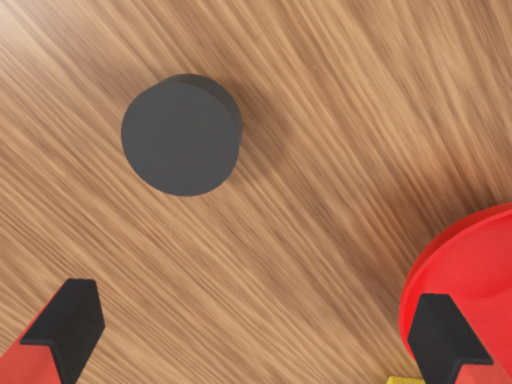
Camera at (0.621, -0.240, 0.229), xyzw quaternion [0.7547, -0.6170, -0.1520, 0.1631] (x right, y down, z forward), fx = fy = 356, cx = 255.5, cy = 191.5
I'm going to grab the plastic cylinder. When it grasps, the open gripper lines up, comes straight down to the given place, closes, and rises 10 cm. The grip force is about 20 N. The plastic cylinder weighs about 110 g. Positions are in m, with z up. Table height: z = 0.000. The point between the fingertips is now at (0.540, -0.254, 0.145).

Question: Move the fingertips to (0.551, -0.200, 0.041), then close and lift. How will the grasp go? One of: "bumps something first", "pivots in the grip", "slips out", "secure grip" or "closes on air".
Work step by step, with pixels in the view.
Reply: Open fingertips: (82, 138) and (258, 145)
Their height above the table: 0.041 m
Way in: clear.
Between the pads: nothing. They close 0.006 m short of it.
Answer: closes on air
